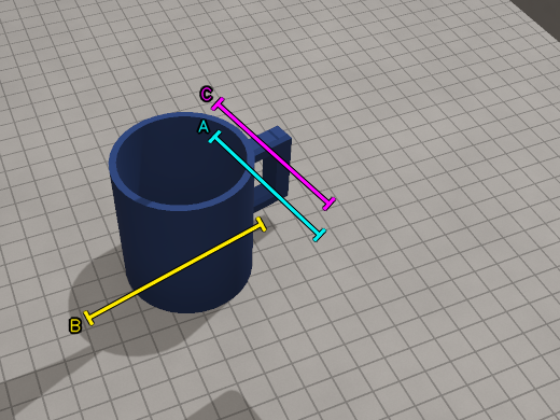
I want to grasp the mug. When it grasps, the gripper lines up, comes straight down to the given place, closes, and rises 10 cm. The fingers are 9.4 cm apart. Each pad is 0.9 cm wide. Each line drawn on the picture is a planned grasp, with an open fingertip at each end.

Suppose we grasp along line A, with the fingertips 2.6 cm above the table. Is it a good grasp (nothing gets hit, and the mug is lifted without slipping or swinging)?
Yes.
